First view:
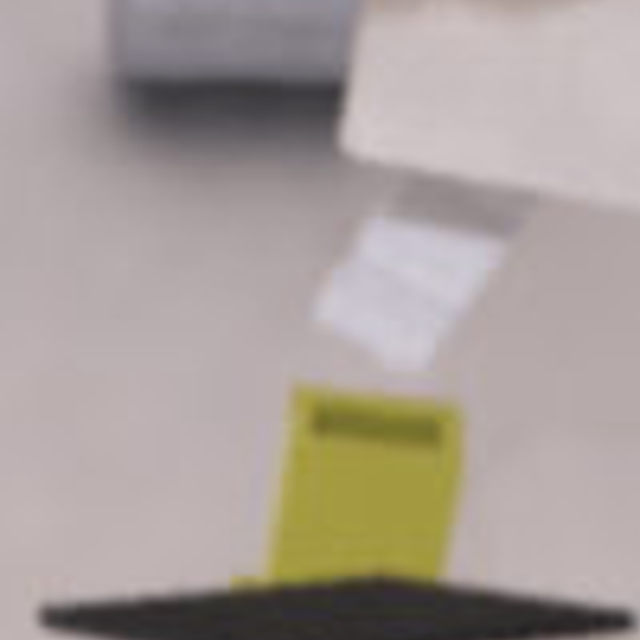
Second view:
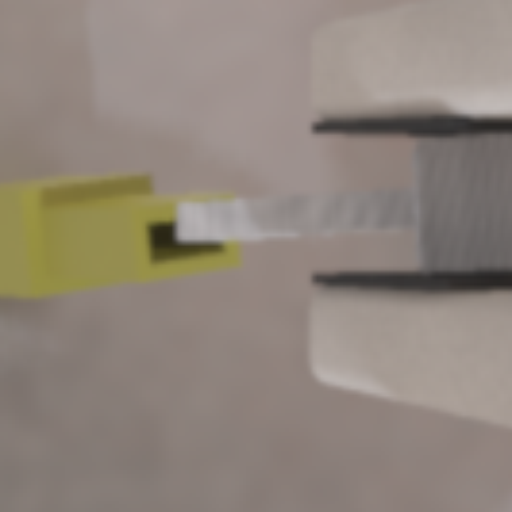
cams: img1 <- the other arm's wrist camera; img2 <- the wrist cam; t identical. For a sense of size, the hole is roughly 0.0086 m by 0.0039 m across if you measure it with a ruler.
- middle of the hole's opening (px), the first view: (377, 424)
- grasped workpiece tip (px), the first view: (363, 338)
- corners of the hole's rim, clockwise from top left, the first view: (315, 400), (437, 415), (439, 447), (315, 432)
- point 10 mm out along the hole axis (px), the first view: (398, 305)
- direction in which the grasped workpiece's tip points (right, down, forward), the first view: [-0.47, 0.74, 0.47]
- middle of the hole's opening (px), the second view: (187, 237)
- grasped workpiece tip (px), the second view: (201, 222)
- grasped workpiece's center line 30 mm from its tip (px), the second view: (481, 205)
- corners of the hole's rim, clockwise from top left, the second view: (148, 223), (221, 213), (225, 251), (152, 263)
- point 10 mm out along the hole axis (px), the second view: (244, 239)
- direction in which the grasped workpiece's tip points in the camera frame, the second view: [-0.86, 0.05, 0.51]
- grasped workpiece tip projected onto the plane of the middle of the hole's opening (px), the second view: (170, 221)
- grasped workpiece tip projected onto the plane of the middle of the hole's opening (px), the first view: (351, 405)

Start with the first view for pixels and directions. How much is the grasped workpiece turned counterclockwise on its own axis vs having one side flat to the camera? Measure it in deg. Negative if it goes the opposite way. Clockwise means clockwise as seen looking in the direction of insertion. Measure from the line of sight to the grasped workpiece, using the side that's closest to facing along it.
12

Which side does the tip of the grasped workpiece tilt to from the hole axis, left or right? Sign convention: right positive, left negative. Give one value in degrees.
-22

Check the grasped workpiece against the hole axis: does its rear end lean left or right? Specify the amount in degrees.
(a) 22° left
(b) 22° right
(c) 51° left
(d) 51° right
b

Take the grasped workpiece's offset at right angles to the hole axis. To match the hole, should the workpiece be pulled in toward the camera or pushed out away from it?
Pulled in

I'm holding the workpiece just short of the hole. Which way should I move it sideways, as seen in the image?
Right.

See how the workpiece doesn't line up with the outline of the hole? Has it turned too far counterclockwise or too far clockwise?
clockwise

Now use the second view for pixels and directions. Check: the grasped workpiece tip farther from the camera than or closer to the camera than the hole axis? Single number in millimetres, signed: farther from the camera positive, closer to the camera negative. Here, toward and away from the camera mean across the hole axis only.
-2.1

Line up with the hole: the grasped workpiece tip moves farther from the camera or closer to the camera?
farther

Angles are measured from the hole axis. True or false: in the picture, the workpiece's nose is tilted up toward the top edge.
False

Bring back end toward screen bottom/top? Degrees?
Toward screen bottom, 4°

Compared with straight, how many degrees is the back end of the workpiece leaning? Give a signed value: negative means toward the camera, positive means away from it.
+22°

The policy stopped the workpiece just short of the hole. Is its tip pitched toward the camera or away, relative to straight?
Its tip is pitched toward the camera.
